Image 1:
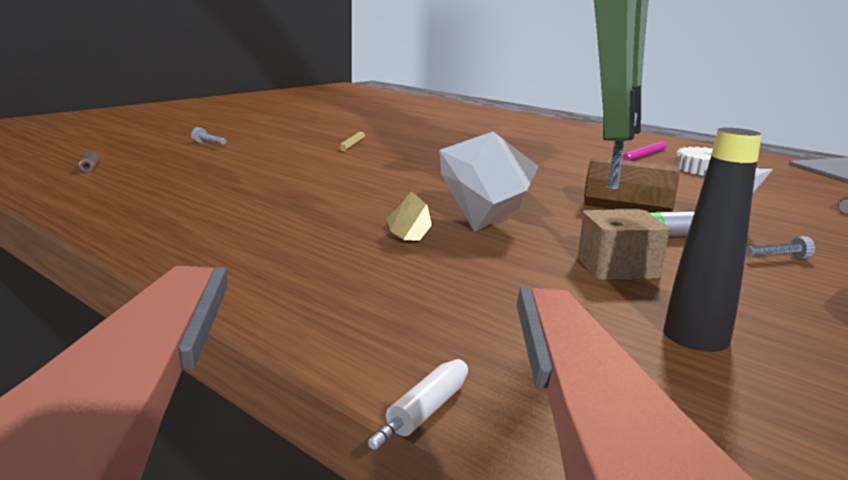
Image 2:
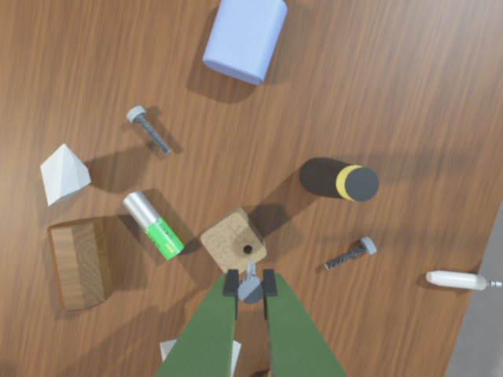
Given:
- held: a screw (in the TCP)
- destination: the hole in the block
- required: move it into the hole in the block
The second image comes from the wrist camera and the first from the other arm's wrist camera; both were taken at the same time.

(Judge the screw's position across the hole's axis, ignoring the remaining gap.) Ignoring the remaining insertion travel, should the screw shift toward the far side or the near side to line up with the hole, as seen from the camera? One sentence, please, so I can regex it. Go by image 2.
It should shift toward the near side.

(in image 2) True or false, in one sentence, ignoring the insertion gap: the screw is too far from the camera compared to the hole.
True, it is too far from the camera.

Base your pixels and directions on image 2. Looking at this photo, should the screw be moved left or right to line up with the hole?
It should be moved left.

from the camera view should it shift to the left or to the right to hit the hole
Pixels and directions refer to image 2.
to the left

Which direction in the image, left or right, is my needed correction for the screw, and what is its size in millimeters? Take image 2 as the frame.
Left, 2 mm
